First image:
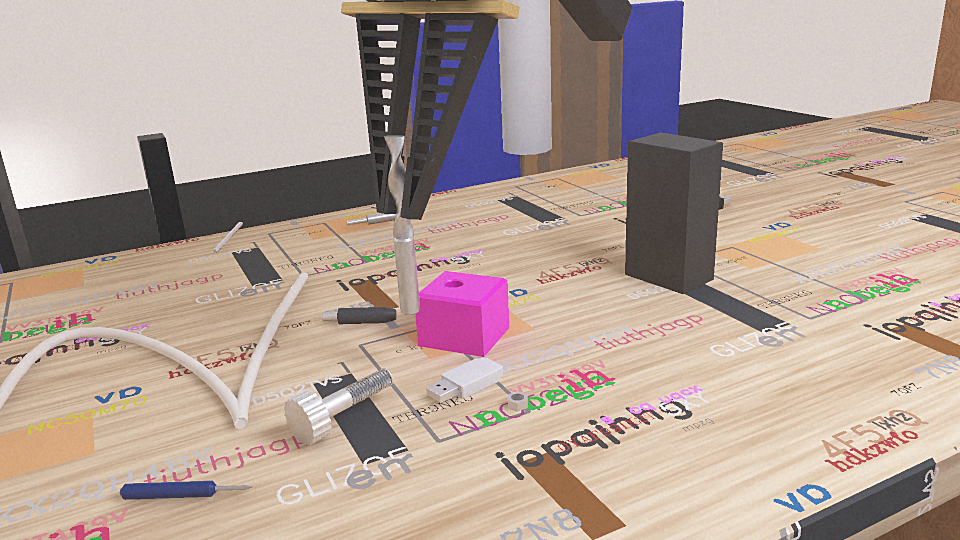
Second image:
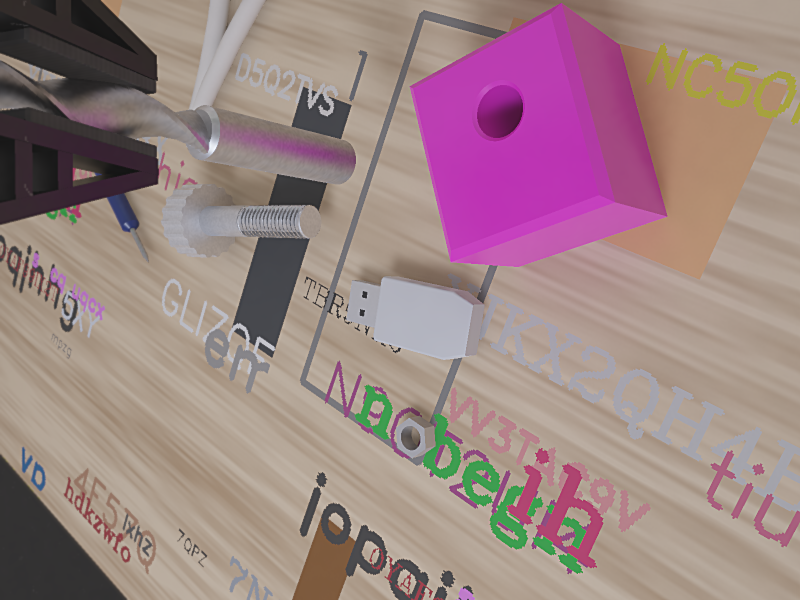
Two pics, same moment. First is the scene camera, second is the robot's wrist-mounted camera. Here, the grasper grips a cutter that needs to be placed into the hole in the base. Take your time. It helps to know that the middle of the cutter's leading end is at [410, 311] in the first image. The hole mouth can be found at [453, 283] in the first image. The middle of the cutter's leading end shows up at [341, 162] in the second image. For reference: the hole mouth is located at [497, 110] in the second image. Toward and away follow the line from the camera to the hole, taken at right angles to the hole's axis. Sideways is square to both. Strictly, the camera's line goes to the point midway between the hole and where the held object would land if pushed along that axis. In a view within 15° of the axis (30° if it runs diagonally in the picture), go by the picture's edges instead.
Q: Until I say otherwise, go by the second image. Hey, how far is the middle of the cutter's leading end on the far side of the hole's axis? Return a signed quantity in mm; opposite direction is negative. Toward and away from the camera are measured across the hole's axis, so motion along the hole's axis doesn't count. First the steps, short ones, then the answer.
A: The second image: leading end at [341, 162], hole at [497, 110]
The first image: leading end at [410, 311], hole at [453, 283]
Let g be the gap along the axis, d the offset away from the second image's camera, and s the offset downward in the second image
s ≈ 20.5 mm
In the second image it looks 30.4 mm out along the axis: 0.53 g + 0.84 d - 0.1 s = 30.4
In the first image it looks -13.8 mm out along the axis: 0.92 g - 0.18 d - 0.34 s = -13.8
Solving: g = 0.1 mm, d = 38.6 mm
Answer: 38.6
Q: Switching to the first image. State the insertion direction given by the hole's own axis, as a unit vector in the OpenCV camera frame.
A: [0.05, 0.93, 0.37]
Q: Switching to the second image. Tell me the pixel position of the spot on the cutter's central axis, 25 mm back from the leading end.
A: [266, 146]
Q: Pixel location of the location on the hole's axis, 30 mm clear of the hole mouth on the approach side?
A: [414, 77]
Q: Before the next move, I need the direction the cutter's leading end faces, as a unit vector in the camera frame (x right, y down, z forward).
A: [0.60, -0.01, 0.80]
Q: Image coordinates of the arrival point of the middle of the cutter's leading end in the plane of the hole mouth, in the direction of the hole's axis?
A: [342, 162]
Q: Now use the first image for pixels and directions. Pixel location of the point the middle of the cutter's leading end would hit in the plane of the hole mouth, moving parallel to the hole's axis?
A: [410, 312]
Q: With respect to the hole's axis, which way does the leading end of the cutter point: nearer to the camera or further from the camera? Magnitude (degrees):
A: 0 deg
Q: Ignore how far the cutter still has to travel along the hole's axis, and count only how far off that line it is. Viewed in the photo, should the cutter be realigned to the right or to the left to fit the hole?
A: Right
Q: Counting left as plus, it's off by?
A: 25.6 mm
